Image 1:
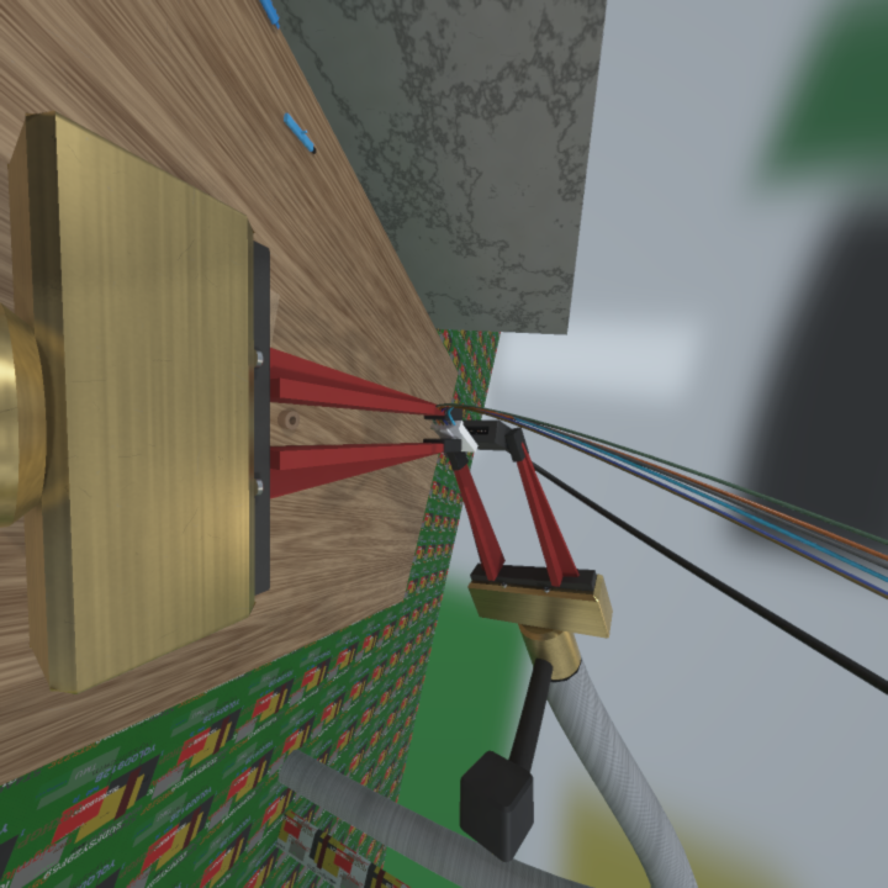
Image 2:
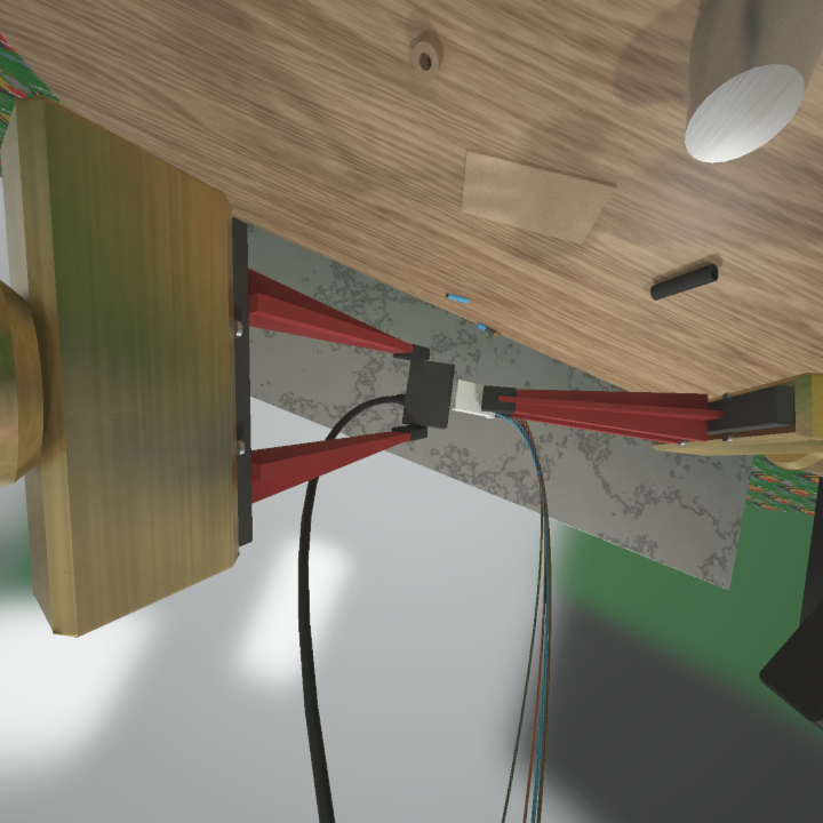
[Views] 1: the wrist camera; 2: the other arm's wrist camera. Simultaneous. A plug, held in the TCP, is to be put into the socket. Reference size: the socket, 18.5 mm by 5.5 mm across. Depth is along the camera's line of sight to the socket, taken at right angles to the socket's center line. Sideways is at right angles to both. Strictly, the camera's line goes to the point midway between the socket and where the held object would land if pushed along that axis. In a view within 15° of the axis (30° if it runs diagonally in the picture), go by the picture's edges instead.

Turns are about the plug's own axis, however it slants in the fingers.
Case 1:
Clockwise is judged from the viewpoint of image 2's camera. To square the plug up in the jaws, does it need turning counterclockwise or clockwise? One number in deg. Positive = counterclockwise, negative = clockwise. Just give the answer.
0

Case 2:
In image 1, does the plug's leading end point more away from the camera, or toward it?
Away
